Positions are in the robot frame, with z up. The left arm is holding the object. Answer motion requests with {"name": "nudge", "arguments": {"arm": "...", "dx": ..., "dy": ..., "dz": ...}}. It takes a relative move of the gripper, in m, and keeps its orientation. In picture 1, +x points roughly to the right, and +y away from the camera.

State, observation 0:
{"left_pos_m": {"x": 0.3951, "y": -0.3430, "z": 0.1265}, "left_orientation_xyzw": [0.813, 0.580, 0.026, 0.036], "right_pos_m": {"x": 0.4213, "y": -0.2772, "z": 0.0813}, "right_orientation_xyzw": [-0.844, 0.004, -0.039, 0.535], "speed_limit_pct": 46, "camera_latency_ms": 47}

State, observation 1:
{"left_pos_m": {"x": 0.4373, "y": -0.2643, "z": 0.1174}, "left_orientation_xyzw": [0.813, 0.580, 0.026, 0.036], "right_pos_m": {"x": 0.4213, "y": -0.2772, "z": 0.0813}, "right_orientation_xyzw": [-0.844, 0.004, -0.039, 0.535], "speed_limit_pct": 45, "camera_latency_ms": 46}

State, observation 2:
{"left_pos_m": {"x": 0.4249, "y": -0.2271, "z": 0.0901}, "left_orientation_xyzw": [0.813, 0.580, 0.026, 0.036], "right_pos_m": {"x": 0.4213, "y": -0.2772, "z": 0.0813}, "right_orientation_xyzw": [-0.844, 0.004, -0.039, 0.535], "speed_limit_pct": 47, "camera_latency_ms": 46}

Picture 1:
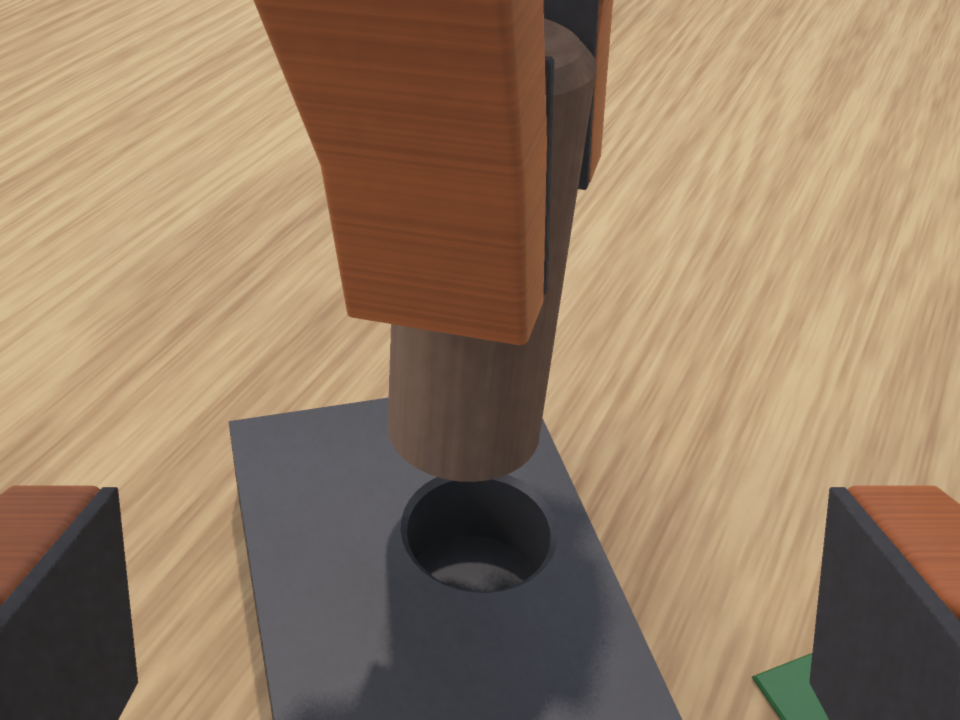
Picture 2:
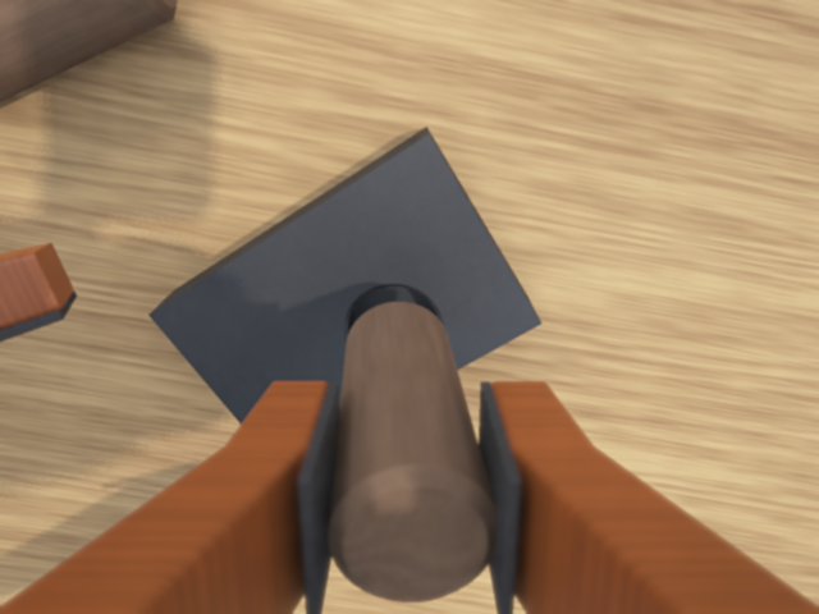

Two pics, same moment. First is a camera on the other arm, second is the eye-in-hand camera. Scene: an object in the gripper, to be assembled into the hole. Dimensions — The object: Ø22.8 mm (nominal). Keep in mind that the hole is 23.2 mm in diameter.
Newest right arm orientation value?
[-0.844, 0.004, -0.039, 0.535]

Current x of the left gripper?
0.4249

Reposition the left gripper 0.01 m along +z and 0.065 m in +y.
{"name": "nudge", "arguments": {"arm": "left", "dx": 0.0000, "dy": 0.0650, "dz": 0.0100}}

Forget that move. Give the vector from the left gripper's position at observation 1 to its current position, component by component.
{"x": -0.0124, "y": 0.0372, "z": -0.0273}
